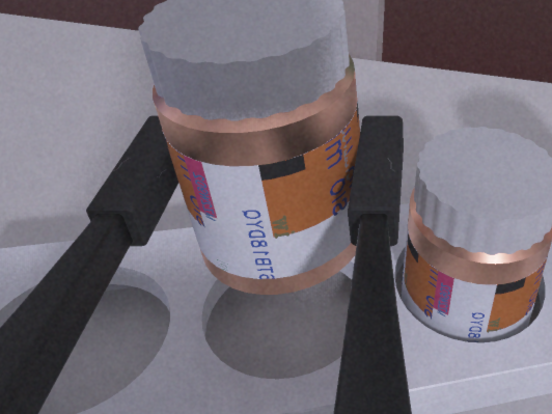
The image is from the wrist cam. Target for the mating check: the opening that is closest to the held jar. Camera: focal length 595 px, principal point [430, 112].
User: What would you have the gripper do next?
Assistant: Swing the held jar's top 5 deg right, pivoting on its lower end. Then slide it straight in.
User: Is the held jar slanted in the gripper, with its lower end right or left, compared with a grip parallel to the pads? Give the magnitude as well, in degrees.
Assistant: 0 deg
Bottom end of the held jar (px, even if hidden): [287, 233]
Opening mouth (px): [288, 303]
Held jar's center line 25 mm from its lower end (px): [272, 158]
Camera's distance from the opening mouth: 18.3 cm
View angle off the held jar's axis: 45 deg
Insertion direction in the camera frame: [-0.09, 0.83, 0.55]
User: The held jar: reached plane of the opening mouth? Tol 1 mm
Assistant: No
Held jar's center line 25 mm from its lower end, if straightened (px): [282, 157]
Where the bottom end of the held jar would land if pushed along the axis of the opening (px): [291, 305]
